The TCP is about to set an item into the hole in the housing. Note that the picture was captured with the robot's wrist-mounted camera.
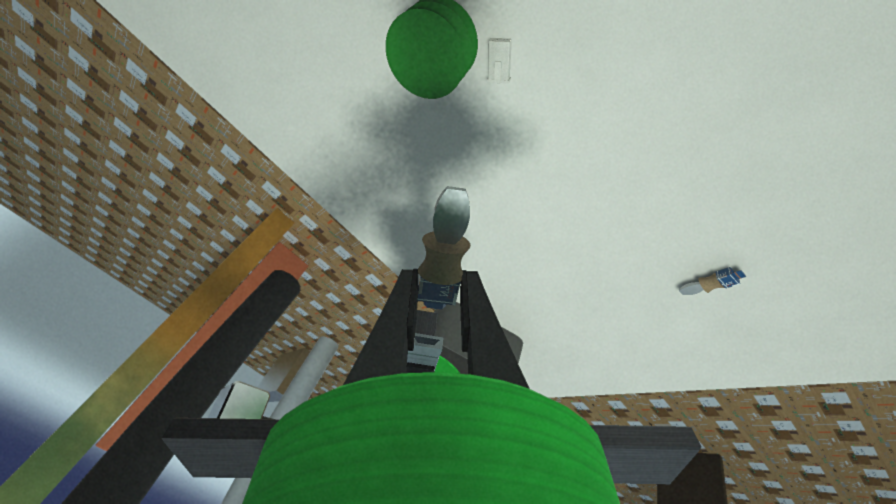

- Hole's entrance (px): (426, 340)
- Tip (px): (434, 307)
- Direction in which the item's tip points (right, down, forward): [-0.15, 0.80, 0.58]
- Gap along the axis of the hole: 12.1 mm
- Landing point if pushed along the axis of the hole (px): (430, 321)

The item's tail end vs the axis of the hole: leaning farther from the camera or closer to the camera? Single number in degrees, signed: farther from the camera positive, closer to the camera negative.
13

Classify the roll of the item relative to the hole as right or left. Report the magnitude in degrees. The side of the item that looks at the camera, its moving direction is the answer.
Right, 3°

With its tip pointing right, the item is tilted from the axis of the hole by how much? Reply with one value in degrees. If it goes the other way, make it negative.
3

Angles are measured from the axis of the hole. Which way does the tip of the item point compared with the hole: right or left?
Right

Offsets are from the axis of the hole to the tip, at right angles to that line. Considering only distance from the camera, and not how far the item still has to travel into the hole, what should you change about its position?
Move it closer to the camera

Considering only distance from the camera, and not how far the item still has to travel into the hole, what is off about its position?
It is too far from the camera
